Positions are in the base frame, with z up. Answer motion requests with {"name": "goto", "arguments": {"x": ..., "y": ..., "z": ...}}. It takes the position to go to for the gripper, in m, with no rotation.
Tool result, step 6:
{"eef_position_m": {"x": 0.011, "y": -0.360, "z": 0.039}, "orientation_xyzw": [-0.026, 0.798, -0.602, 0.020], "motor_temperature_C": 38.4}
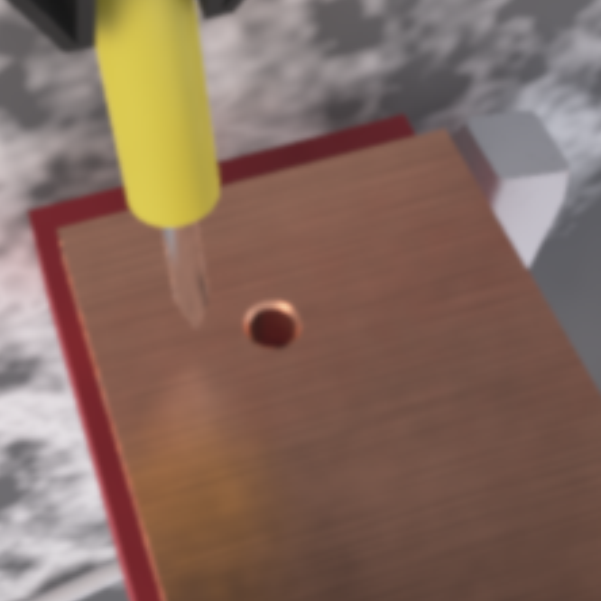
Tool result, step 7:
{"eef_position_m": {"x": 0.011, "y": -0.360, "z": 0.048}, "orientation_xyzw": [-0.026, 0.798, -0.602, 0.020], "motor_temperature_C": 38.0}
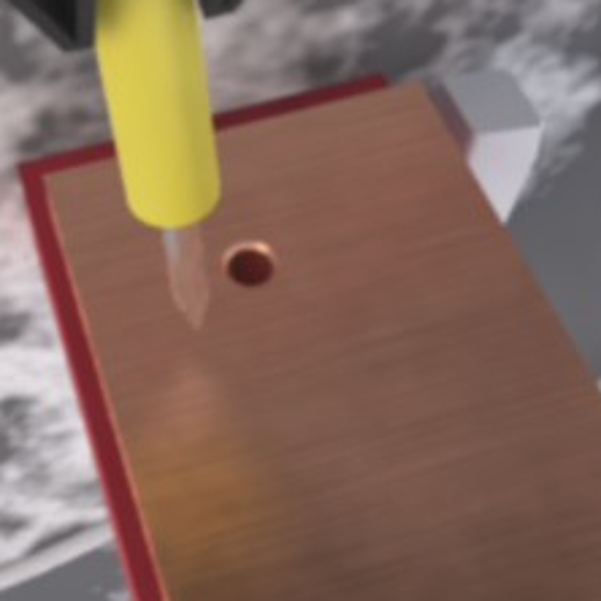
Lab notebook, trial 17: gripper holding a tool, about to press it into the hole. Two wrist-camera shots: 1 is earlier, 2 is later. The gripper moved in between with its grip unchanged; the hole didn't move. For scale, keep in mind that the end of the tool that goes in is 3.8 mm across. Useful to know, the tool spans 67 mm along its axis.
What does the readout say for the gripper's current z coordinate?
0.048
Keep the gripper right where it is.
{"name": "goto", "arguments": {"x": 0.011, "y": -0.360, "z": 0.048}}
